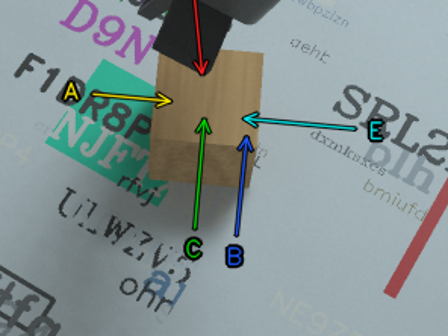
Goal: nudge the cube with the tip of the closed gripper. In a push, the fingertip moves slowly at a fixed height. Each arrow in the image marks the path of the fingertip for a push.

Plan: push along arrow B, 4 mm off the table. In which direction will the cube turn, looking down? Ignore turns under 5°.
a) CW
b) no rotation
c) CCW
c
